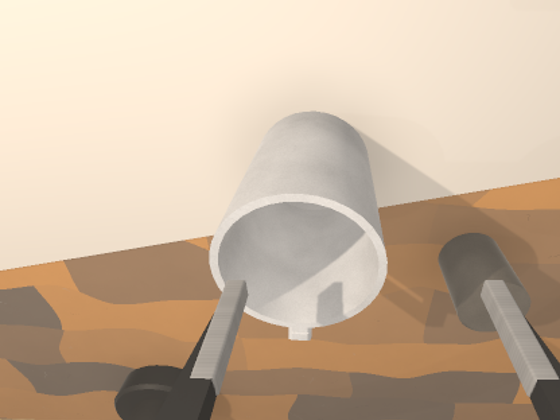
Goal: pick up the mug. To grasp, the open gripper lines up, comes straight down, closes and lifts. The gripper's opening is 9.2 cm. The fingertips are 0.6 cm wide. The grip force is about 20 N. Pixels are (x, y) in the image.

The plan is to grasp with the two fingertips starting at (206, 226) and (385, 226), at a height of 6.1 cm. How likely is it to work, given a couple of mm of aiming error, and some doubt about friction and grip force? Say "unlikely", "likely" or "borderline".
likely
